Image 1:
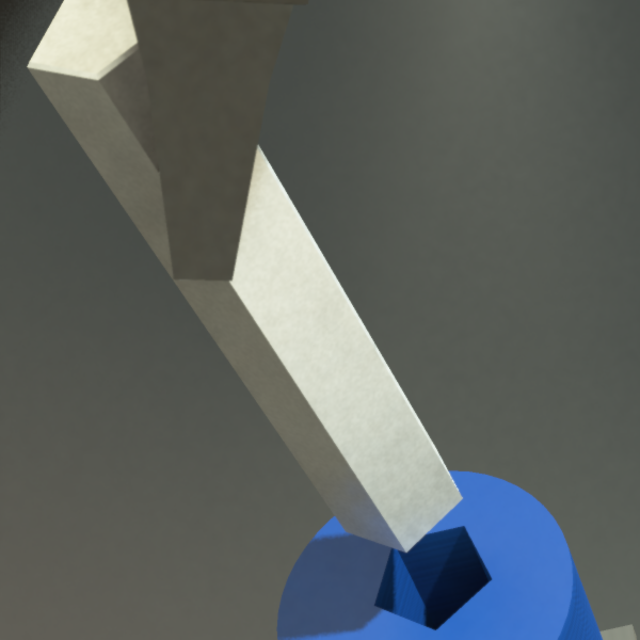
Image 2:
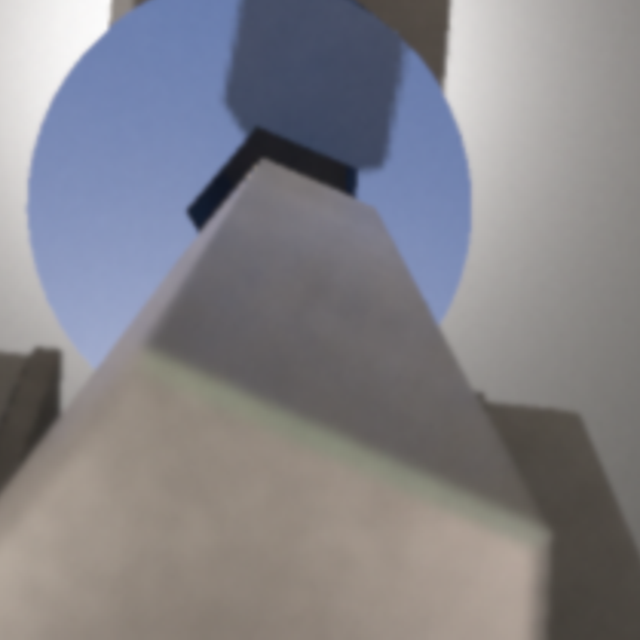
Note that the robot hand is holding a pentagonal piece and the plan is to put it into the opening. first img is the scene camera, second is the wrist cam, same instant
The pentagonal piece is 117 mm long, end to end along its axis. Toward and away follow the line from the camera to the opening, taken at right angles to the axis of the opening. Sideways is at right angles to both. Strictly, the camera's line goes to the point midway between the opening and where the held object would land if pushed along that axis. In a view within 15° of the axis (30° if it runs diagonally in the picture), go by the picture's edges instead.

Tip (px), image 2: (286, 263)
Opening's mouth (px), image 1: (431, 575)

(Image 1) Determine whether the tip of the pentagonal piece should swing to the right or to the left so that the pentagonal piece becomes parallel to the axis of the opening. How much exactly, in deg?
Left, 4°

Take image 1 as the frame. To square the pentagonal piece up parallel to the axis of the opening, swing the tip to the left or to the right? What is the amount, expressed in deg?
Left, 4°
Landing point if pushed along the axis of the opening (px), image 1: (435, 567)
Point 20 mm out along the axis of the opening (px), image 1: (403, 516)
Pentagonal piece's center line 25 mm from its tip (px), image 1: (353, 420)
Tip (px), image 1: (404, 500)
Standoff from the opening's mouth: 22.2 mm
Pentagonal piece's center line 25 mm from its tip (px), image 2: (282, 296)

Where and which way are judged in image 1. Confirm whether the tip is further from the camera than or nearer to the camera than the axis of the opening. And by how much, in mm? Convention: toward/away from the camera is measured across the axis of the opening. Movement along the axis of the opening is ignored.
Further, 1.3 mm

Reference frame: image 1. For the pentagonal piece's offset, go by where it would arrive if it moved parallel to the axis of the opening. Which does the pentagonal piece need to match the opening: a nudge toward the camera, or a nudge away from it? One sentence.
It needs a nudge toward the camera.
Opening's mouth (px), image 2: (278, 219)
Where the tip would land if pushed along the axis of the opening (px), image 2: (290, 227)
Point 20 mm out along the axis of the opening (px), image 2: (273, 250)

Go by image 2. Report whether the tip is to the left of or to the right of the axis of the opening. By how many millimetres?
Right, 1.6 mm

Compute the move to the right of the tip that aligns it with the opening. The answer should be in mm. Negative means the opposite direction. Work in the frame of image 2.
-1.6
